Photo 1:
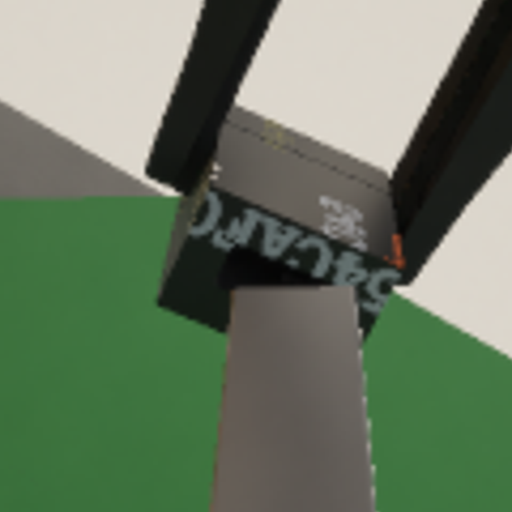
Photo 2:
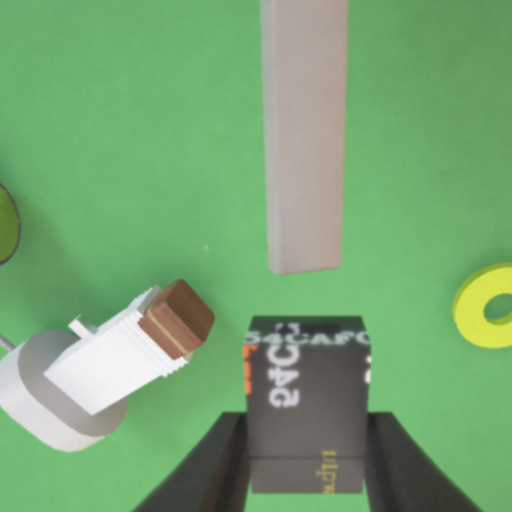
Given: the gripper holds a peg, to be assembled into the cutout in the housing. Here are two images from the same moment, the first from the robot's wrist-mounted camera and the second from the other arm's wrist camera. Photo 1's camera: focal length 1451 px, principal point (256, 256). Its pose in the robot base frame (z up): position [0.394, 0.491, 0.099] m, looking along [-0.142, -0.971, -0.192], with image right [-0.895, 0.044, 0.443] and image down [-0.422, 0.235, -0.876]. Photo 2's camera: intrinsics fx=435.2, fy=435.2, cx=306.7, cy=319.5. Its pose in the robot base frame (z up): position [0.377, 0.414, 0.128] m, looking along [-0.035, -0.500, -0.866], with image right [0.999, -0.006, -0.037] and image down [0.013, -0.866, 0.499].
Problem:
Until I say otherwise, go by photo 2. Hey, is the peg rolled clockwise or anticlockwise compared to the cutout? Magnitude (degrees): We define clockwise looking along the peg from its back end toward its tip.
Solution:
anticlockwise, 26°

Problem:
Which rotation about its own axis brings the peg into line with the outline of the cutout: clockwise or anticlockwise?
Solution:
clockwise
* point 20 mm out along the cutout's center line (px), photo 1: (274, 407)
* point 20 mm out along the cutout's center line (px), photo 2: (307, 177)
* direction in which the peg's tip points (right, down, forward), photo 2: [0.00, 0.93, 0.36]
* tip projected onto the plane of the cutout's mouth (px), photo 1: (295, 260)
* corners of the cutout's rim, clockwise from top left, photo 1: (233, 240), (344, 288), (322, 331), (212, 285)
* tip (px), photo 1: (294, 307)
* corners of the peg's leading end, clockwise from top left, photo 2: (267, 270), (329, 262), (342, 268), (278, 276)

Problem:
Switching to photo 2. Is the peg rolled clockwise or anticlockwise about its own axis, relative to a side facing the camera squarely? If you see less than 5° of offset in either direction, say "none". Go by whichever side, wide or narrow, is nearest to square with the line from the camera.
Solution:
anticlockwise
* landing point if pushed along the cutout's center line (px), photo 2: (305, 336)
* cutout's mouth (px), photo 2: (307, 329)
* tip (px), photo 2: (305, 269)

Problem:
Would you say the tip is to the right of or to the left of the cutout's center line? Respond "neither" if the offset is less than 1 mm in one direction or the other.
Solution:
neither
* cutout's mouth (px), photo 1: (278, 286)
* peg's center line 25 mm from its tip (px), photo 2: (305, 36)
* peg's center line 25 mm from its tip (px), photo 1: (293, 491)

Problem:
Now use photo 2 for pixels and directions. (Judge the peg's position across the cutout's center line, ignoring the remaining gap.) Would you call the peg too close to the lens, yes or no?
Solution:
Yes

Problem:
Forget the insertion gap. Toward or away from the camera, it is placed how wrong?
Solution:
Too much toward the camera

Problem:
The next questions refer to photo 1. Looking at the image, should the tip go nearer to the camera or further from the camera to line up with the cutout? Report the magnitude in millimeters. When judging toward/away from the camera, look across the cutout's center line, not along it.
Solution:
further, 2 mm

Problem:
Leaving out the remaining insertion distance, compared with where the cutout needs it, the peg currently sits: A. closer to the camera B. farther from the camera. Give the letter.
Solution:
A
